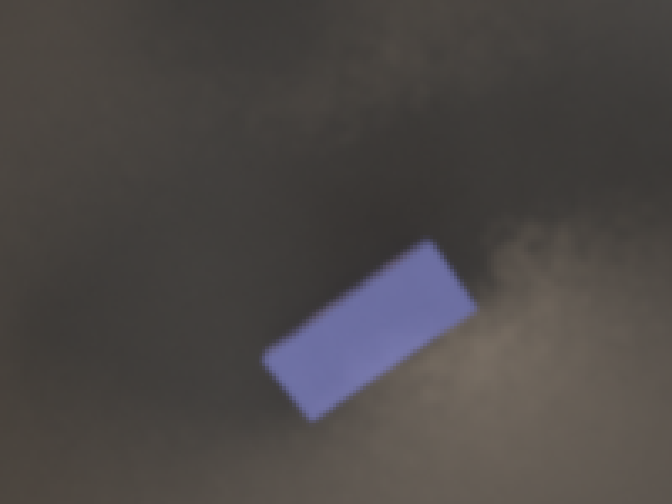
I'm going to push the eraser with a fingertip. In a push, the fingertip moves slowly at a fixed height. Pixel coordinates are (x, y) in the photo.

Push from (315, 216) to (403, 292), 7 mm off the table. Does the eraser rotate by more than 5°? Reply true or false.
true
